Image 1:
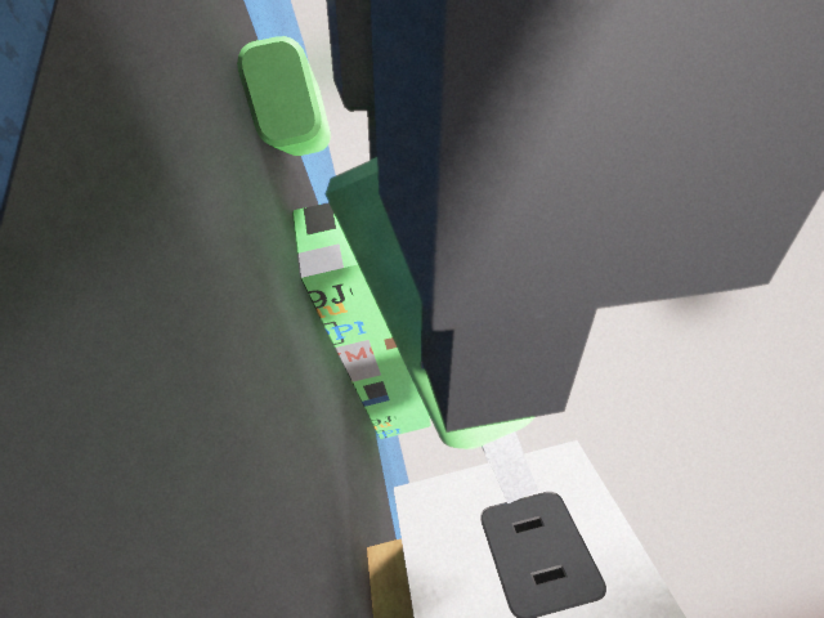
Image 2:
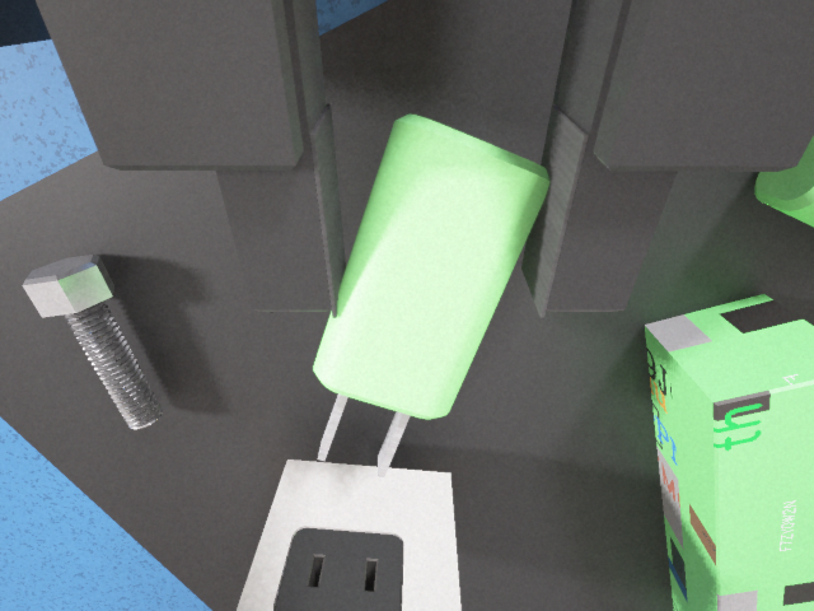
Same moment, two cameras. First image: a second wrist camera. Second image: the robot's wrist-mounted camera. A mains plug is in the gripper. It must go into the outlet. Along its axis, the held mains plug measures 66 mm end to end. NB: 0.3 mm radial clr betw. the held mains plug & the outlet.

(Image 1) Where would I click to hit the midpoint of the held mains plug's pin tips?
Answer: (511, 474)
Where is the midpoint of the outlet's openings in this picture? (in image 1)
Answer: (538, 548)
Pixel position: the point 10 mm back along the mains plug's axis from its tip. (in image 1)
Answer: (495, 436)
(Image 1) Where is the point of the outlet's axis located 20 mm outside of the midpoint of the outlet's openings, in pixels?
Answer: (536, 500)
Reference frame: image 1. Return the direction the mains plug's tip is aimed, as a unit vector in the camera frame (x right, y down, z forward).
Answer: [0.38, 0.86, 0.33]
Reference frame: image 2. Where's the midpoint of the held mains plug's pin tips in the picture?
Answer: (351, 460)
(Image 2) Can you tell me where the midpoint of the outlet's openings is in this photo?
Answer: (343, 572)
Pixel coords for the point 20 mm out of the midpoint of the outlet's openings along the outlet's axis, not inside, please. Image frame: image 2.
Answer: (345, 516)
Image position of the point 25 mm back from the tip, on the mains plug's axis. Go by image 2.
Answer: (391, 356)
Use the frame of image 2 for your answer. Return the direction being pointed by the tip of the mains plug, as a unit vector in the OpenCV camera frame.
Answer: [-0.35, 0.89, 0.29]
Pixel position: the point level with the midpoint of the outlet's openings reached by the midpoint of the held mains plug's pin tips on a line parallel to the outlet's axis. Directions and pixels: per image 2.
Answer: (347, 551)
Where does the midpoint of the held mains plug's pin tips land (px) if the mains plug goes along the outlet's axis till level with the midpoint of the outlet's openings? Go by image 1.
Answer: (517, 553)
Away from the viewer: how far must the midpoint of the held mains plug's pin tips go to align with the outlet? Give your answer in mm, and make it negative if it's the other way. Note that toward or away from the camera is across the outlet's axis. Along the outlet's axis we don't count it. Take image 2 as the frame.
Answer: -5
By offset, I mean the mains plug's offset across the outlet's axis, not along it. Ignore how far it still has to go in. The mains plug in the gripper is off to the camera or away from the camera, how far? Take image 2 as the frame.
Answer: Away from the camera, 5 mm.
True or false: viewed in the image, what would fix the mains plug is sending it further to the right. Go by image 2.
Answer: False
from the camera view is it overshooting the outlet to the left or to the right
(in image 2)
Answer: to the right
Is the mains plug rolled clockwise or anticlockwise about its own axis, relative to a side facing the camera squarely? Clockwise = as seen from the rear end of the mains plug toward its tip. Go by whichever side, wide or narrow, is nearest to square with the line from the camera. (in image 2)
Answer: anticlockwise
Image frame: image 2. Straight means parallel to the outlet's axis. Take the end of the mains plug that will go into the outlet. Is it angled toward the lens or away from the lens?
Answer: Toward the lens
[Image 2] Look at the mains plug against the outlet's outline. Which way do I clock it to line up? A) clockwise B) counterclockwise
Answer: A
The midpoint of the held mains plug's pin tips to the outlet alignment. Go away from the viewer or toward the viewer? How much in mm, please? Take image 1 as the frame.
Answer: 1 mm away
